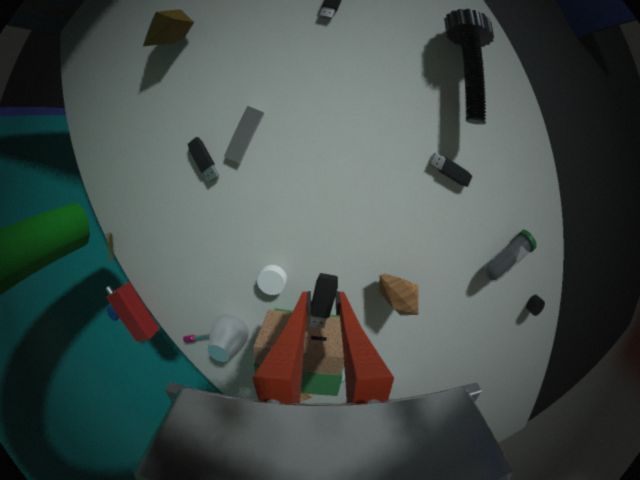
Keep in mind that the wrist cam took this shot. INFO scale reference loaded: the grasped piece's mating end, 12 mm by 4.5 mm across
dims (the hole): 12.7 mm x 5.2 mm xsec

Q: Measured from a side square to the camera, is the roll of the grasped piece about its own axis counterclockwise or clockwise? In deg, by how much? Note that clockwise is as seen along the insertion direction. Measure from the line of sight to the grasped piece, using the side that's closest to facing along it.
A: Counterclockwise, 7°

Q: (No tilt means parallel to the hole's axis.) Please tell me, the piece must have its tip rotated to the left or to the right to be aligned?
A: To the right.

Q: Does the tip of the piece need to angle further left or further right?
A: Further right

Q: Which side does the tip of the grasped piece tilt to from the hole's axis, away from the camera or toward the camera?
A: Away

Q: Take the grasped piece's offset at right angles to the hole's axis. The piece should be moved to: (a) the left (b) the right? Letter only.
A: b
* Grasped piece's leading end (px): (316, 325)
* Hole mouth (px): (318, 338)
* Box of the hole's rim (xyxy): [310, 335, 326, 341]
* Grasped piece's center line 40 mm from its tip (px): (327, 283)
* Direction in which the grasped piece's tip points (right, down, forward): [-0.20, 0.92, 0.35]
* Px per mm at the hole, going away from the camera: 0.8
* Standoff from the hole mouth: 13 mm
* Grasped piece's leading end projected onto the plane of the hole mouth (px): (315, 338)
